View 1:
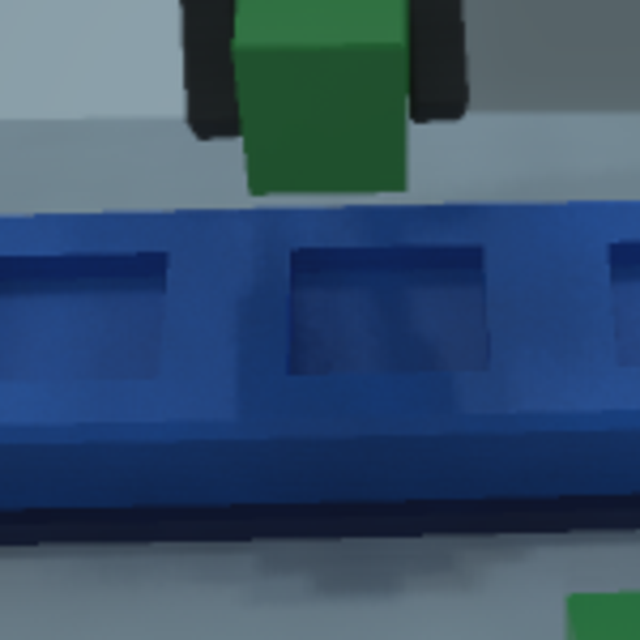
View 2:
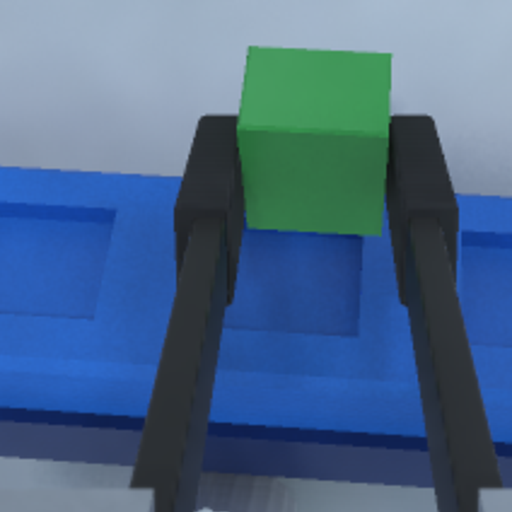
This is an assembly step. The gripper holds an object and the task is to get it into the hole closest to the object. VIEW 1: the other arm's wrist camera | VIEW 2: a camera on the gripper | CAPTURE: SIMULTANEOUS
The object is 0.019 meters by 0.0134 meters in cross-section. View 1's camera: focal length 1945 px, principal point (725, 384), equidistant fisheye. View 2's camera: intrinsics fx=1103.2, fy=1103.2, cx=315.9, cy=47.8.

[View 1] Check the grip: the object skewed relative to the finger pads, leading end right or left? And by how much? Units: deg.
0 deg
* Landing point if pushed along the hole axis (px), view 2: (317, 285)
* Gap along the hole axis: 29.2 mm
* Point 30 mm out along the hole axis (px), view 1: (379, 159)
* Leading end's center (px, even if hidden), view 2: (317, 193)
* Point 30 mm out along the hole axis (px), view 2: (277, 177)
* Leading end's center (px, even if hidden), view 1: (330, 153)
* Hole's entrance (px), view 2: (282, 273)
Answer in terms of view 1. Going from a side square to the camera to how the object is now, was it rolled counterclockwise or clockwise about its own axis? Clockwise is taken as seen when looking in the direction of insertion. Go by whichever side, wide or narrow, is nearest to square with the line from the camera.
Clockwise
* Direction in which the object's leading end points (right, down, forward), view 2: [0.01, 0.63, 0.78]
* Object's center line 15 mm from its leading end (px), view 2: (316, 134)
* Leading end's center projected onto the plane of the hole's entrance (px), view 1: (341, 298)
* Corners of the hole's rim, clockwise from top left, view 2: (212, 214), (364, 224), (358, 337), (195, 326)
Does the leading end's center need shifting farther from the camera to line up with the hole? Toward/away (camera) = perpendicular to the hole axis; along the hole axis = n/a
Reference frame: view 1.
No
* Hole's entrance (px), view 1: (387, 308)
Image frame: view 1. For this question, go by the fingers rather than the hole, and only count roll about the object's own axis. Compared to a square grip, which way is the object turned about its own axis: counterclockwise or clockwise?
Clockwise
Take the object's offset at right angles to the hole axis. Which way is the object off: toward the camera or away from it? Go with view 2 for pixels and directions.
Toward the camera, 2.4 mm.
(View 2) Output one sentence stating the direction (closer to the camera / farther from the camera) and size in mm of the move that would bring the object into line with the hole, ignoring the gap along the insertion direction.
Move it 2.4 mm farther from the camera.
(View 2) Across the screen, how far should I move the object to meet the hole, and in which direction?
5.8 mm to the left
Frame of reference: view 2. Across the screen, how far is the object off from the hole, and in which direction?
5.8 mm to the right
